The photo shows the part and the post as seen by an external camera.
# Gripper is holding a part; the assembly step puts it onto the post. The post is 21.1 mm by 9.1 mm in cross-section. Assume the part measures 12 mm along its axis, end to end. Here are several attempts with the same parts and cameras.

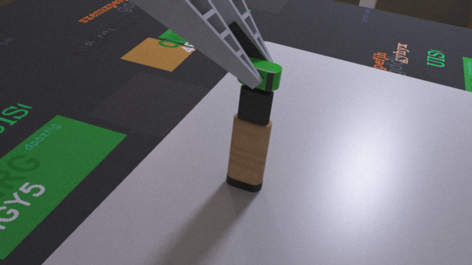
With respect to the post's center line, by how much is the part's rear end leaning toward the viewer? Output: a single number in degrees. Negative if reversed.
0
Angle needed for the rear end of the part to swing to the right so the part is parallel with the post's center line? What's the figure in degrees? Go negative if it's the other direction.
0
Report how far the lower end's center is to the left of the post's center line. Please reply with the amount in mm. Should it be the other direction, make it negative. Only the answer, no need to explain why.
0.0
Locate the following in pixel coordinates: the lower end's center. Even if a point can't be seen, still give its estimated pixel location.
[258, 83]
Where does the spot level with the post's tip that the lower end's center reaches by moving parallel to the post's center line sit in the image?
[257, 89]
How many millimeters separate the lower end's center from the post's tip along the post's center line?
4.7 mm

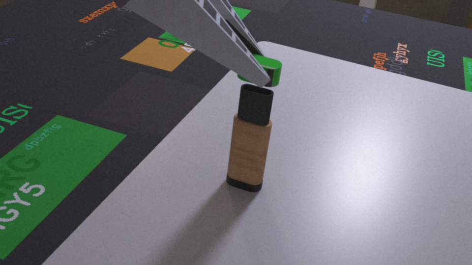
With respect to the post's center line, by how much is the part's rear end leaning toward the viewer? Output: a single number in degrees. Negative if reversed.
1
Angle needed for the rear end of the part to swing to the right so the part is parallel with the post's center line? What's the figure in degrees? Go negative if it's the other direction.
0
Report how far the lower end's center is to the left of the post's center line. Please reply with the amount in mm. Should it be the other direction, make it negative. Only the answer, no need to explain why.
0.4
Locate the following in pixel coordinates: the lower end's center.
[258, 79]
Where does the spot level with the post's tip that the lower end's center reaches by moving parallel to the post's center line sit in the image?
[256, 89]
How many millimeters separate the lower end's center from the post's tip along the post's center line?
7.2 mm

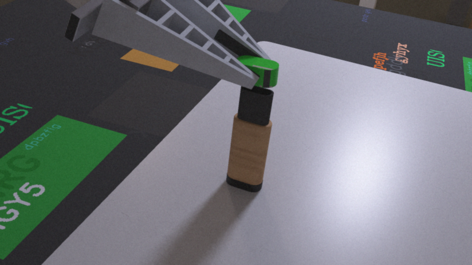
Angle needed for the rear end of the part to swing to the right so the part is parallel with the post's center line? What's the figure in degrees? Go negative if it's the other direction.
3
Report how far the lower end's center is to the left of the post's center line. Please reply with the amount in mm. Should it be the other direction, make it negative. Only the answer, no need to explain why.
1.5
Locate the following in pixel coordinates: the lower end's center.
[256, 80]
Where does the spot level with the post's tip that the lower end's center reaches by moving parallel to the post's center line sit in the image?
[255, 87]
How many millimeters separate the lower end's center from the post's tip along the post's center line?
5.2 mm

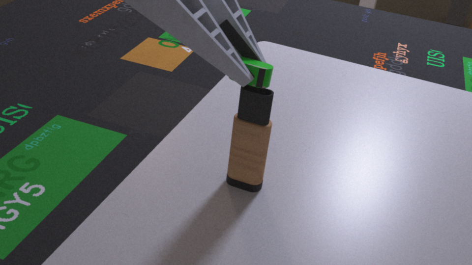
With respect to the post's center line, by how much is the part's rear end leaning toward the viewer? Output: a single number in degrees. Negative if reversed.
-10
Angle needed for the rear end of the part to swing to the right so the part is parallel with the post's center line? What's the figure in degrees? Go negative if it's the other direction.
-3
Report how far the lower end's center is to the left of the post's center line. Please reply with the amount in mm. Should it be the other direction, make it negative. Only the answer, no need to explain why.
5.9
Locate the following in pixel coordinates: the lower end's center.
[248, 81]
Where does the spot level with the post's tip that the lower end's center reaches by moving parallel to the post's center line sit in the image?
[248, 86]
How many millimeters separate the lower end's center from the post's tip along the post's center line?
3.5 mm

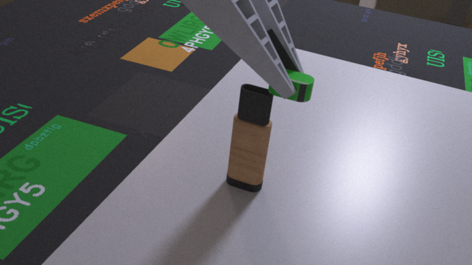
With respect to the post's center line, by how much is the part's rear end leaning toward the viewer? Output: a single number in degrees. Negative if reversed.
0
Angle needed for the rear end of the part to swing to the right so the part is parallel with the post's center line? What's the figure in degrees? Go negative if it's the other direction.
0
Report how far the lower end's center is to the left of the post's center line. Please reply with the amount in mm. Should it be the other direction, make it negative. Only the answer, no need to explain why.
-19.9
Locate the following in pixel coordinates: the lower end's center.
[289, 94]
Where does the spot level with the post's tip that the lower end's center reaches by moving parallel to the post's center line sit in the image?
[288, 97]
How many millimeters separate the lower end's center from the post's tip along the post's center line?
2.6 mm

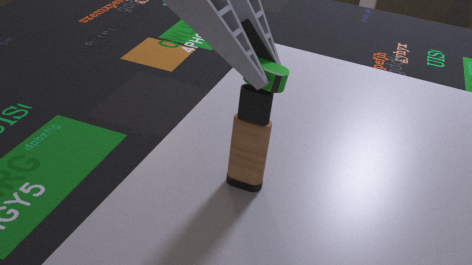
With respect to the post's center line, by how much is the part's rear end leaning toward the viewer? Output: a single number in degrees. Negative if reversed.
1
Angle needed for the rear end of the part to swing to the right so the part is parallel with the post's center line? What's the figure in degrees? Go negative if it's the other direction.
-6
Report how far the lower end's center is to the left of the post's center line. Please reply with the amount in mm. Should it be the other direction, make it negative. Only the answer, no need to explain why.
-3.3
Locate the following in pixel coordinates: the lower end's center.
[263, 83]
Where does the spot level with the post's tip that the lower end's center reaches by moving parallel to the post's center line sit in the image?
[262, 91]
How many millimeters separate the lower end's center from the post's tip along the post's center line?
5.1 mm

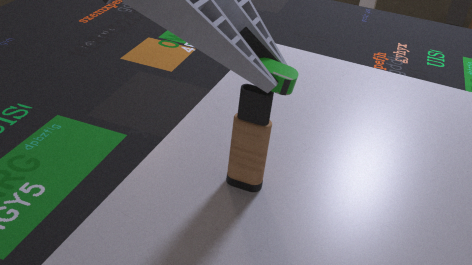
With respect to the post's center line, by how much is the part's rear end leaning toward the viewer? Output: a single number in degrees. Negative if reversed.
9
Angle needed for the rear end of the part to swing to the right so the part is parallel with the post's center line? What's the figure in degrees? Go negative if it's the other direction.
-7
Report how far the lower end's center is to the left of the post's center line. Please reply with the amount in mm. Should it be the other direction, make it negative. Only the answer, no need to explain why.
-8.7
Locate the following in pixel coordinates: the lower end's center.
[272, 84]
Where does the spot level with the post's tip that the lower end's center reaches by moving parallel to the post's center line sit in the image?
[271, 91]
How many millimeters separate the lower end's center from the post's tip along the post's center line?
5.0 mm

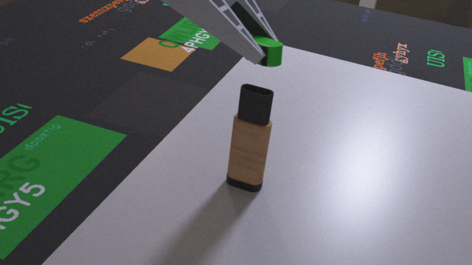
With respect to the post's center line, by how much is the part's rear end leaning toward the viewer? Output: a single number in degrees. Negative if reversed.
-8
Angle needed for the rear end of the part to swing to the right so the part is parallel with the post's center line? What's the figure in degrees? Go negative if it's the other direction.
5
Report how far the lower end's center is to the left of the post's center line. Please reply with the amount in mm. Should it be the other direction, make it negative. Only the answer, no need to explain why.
-0.8
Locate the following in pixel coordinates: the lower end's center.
[262, 60]
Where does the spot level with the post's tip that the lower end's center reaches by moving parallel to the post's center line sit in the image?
[259, 85]
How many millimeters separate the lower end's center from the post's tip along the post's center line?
17.0 mm
